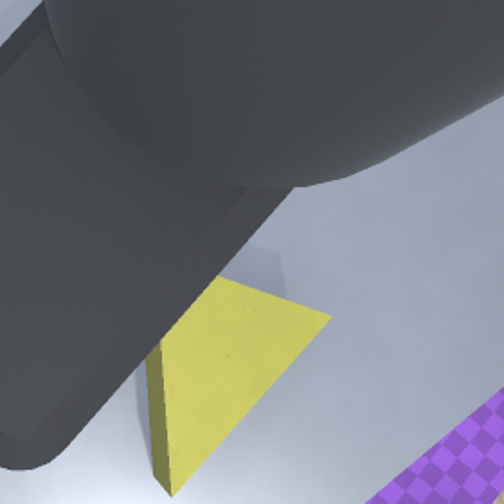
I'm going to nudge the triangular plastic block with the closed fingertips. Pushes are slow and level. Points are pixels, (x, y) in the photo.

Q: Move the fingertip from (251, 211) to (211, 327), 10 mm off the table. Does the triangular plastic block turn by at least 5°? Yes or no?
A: No
